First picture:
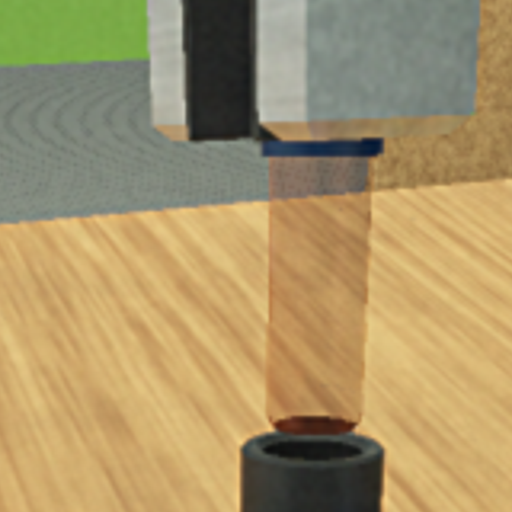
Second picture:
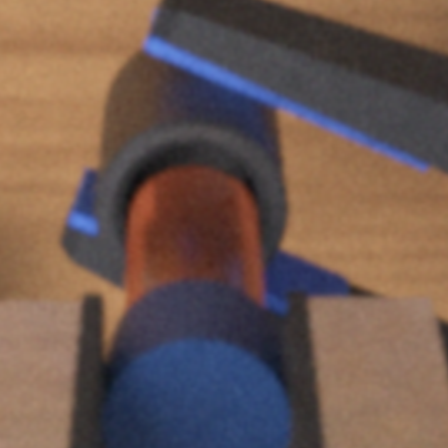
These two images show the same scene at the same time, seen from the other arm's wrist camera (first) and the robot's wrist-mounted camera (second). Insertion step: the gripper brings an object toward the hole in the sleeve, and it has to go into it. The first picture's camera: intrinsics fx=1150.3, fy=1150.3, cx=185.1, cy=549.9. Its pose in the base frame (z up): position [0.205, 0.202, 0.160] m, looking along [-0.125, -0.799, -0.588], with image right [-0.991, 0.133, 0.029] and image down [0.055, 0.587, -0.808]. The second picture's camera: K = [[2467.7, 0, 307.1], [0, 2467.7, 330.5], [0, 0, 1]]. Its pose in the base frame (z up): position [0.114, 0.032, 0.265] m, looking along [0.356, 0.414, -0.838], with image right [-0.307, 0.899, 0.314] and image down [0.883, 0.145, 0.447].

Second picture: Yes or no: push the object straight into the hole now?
Yes. It's lined up and straight, so push it straight in.
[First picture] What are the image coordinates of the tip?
x=313, y=425
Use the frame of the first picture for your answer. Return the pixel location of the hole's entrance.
x=312, y=444
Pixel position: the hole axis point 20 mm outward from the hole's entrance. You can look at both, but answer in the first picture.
x=318, y=247
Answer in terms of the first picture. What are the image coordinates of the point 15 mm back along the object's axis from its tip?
x=318, y=277
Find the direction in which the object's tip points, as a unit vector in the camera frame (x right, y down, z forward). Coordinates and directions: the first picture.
[0.01, 0.94, 0.34]
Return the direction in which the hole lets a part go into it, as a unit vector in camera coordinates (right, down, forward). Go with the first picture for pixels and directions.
[0.01, 0.94, 0.34]
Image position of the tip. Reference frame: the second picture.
x=193, y=222
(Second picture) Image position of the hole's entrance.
x=191, y=213
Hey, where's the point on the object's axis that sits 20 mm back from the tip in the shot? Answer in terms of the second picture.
x=195, y=323
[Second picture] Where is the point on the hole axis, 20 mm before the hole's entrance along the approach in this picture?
x=192, y=312
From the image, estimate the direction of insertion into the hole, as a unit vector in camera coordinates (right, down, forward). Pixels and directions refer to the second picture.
[-0.05, -0.39, 0.92]
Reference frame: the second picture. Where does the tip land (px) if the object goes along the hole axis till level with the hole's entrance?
x=193, y=213
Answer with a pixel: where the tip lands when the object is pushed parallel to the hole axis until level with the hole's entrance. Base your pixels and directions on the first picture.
x=313, y=445
